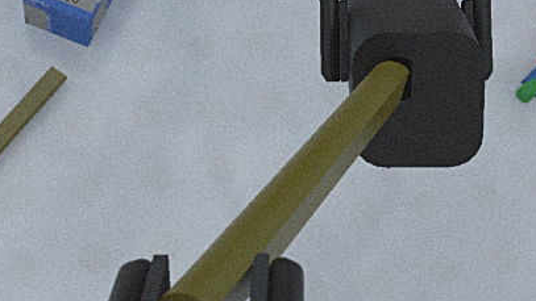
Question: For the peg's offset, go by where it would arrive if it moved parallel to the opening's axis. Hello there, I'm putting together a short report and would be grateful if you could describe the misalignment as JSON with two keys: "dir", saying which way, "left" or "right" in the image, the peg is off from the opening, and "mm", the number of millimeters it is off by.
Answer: {"dir": "left", "mm": 1.2}
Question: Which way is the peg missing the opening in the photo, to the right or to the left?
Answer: It's missing it to the left.
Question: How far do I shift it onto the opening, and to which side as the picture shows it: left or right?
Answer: 1.2 mm to the right
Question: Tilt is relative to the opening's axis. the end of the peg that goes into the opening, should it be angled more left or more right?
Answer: left
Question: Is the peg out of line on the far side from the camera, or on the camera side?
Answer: On the camera side, 0.7 mm.
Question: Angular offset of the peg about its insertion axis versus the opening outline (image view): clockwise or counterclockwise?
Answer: clockwise
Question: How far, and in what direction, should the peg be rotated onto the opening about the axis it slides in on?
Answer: 16 degrees counterclockwise
